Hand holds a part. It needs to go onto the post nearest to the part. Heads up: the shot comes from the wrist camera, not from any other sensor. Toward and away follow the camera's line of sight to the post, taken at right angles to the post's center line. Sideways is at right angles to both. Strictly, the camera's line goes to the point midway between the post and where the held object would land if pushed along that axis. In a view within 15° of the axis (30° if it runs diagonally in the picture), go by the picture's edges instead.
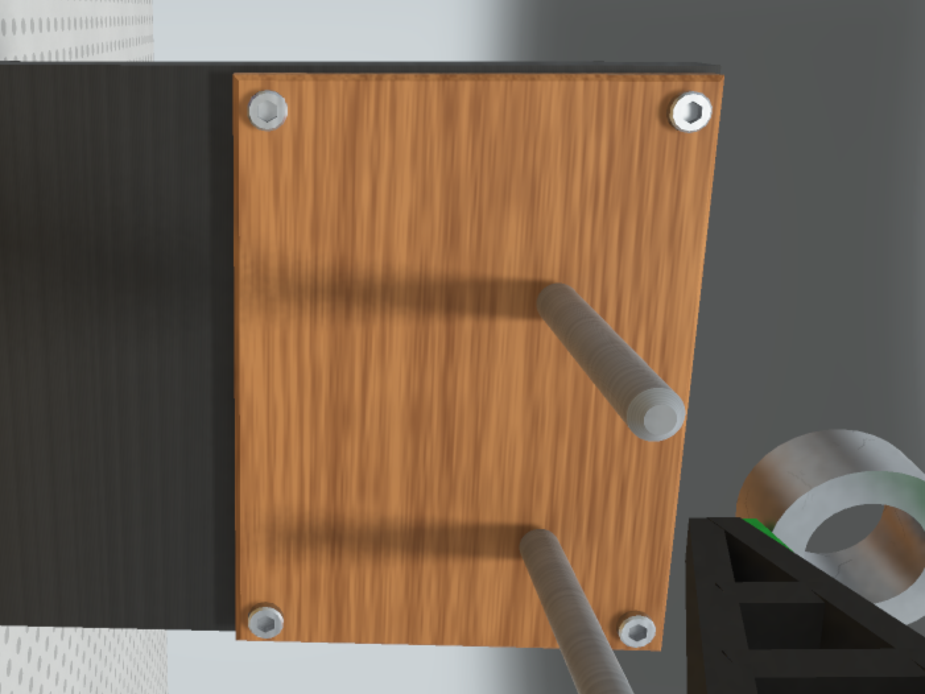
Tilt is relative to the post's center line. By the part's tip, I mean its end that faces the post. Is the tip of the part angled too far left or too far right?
Too far right

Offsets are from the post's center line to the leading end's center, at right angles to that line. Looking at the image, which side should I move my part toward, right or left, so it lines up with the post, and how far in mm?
Left, 6 mm

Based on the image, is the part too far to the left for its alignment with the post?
No

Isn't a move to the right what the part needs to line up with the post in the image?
No
